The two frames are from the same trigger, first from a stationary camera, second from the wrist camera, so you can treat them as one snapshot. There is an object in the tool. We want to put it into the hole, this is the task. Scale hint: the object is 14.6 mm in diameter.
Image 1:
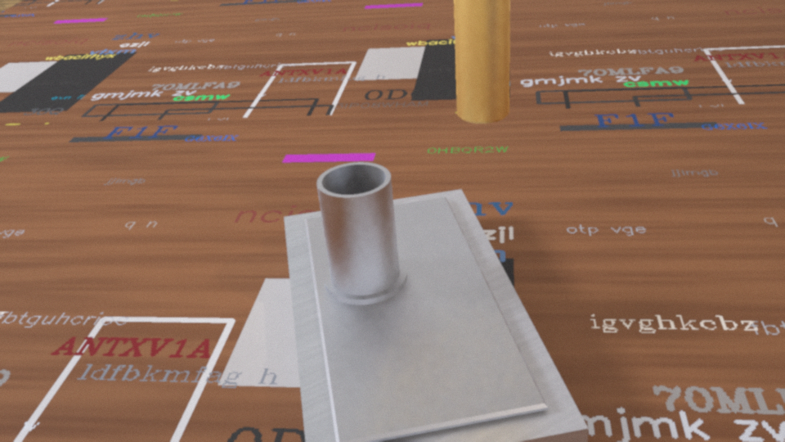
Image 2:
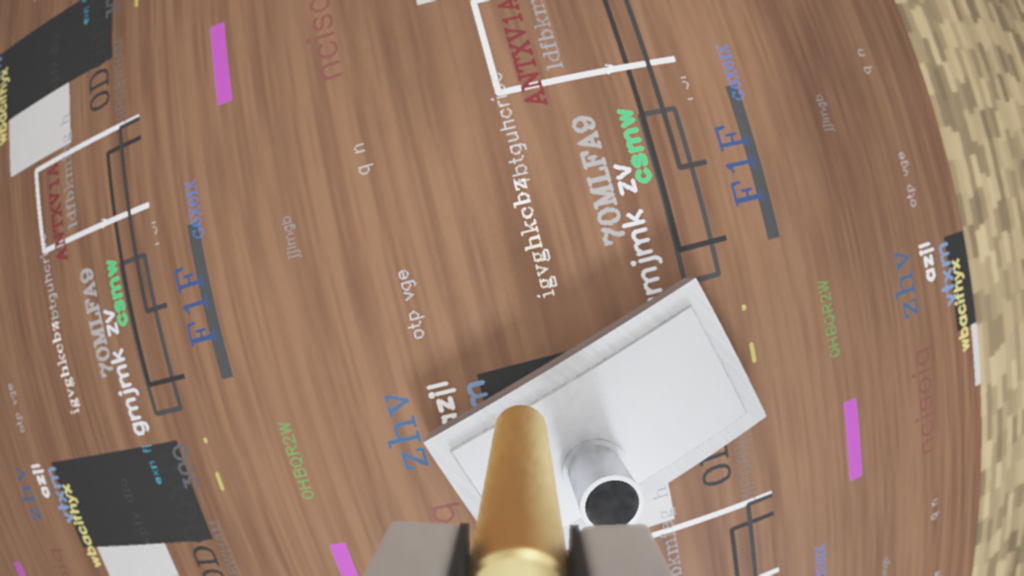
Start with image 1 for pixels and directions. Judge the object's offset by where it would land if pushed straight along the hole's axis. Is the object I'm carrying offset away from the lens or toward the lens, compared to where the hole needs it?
It's offset away from the lens.
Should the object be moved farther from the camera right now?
No
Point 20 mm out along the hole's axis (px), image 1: (345, 110)
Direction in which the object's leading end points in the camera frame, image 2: [0.02, -0.02, 1.00]
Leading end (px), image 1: (483, 114)
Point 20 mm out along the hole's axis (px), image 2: (626, 533)
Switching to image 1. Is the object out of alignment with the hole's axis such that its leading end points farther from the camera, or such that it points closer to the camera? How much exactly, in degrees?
Closer, 2 deg
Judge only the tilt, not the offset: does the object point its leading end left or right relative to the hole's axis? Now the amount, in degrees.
Left, 1 deg
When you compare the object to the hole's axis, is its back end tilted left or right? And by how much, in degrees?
Right, 1 deg
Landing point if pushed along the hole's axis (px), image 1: (483, 142)
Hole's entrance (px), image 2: (612, 505)
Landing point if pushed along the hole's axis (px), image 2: (519, 421)
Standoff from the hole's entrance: 8.7 mm
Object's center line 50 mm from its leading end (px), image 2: (519, 500)
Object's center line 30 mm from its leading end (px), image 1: (482, 7)
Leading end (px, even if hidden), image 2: (520, 429)
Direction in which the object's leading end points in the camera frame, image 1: [0.07, 0.87, 0.48]
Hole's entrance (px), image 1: (353, 179)
